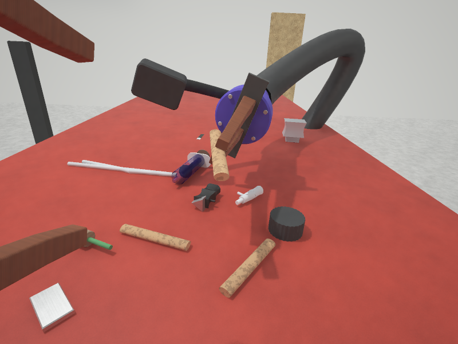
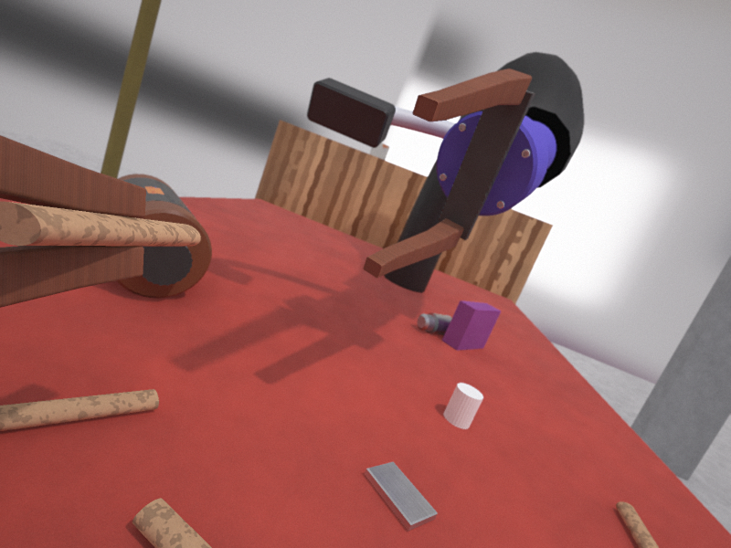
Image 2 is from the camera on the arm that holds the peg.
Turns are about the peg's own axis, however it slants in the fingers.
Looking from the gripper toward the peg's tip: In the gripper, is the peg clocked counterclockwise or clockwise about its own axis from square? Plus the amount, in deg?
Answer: 17° clockwise
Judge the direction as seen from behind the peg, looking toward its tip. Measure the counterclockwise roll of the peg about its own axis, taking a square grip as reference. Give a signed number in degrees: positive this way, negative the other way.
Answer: -17
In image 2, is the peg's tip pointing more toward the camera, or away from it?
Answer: Away
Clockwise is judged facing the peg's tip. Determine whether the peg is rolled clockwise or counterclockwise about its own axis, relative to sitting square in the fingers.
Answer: Counterclockwise
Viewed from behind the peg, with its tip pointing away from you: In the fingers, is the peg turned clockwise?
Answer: Yes
